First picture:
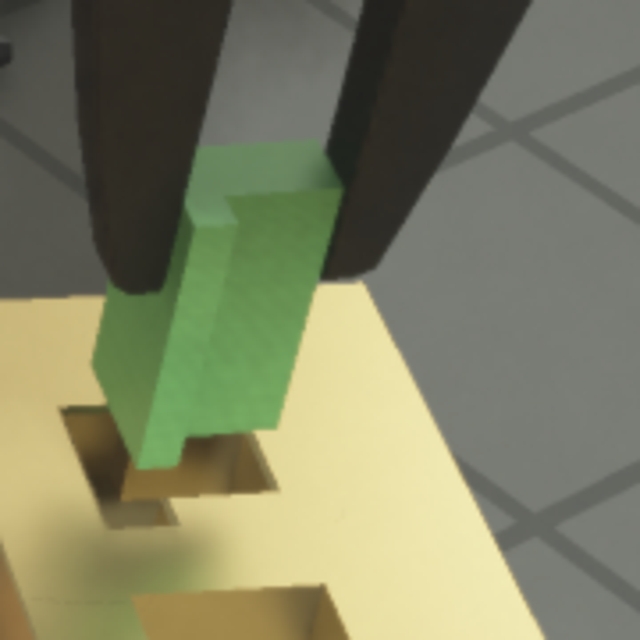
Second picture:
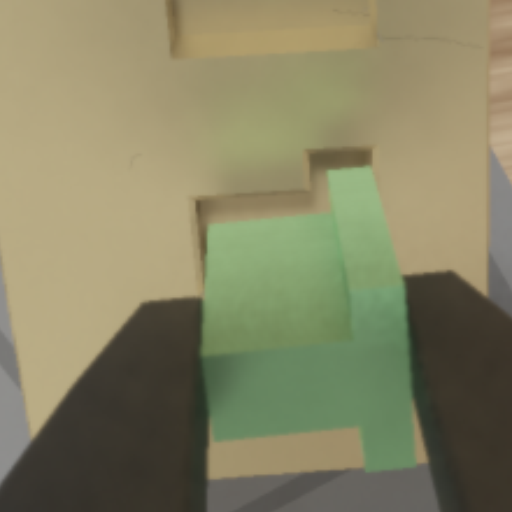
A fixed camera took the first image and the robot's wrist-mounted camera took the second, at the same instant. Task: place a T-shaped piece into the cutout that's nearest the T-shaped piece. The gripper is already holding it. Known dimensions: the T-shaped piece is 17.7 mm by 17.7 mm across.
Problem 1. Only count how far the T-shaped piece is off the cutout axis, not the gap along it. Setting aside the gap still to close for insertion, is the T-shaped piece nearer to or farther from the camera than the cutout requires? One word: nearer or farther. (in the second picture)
nearer
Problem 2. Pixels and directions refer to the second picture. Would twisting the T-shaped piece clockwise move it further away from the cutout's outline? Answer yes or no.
No
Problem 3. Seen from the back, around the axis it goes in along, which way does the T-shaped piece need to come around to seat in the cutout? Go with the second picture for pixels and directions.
Clockwise
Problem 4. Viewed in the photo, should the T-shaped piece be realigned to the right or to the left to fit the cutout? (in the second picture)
Left
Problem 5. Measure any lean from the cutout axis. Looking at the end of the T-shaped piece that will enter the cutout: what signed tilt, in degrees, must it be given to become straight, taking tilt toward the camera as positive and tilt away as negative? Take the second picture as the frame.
1.6°
